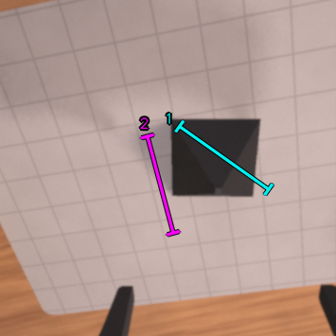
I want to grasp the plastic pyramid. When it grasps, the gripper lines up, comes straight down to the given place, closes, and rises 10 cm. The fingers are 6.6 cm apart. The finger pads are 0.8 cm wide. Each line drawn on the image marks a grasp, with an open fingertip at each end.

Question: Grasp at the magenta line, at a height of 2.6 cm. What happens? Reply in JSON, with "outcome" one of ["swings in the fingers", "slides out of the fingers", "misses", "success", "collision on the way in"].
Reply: {"outcome": "misses"}
